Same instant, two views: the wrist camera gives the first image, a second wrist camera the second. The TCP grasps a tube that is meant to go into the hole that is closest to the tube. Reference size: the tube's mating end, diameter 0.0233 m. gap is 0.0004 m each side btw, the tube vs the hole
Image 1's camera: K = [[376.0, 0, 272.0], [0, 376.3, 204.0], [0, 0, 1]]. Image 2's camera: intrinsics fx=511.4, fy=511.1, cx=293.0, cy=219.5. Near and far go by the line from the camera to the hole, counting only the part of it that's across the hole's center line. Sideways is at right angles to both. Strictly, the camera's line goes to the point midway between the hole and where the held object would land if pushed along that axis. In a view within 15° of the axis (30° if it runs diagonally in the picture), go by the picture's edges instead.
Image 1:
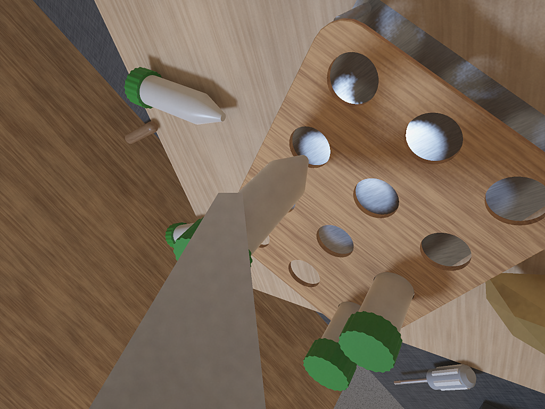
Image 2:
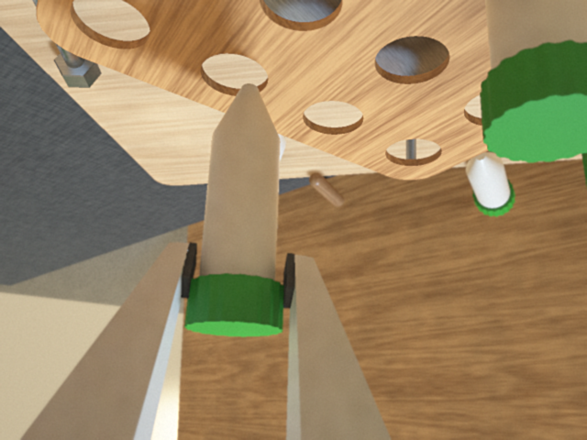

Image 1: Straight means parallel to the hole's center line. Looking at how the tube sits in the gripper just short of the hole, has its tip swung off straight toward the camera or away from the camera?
Its tip has swung 3° toward the camera.
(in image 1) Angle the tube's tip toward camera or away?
away
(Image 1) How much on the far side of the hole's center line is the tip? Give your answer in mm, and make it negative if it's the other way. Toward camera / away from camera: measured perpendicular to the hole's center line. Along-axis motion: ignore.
+5.3
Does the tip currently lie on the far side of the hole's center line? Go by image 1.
Yes
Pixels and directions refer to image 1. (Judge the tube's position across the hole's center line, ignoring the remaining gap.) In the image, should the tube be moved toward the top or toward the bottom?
Top
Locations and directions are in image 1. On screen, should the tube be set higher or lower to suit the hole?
higher
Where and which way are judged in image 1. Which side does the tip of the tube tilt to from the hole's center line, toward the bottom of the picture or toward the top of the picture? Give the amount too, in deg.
1° up
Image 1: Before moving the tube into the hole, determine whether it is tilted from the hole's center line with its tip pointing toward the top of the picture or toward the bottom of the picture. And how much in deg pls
1° up
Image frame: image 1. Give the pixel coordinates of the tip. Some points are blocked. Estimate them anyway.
(303, 159)
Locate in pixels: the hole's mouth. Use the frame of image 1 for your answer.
(309, 147)
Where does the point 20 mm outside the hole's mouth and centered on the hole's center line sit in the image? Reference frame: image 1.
(290, 165)
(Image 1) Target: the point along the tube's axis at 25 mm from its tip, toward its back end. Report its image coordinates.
(280, 184)
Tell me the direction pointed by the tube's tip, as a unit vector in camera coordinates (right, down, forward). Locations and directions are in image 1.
[0.52, -0.57, 0.64]
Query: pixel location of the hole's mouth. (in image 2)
(234, 76)
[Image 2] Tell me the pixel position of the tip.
(249, 88)
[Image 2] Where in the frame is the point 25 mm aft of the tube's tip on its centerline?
(245, 150)
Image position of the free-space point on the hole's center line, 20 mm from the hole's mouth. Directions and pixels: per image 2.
(227, 124)
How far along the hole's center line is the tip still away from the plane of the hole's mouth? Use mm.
3.4 mm
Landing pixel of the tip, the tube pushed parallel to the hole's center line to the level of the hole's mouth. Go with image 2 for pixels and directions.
(250, 80)
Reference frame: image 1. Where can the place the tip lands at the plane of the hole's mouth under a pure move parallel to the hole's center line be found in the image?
(306, 156)
